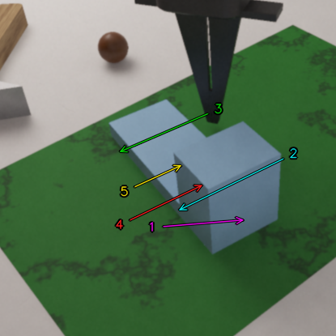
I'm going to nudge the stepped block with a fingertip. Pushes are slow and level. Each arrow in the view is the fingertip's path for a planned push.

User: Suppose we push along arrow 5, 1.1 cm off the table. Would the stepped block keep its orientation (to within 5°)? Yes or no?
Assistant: No
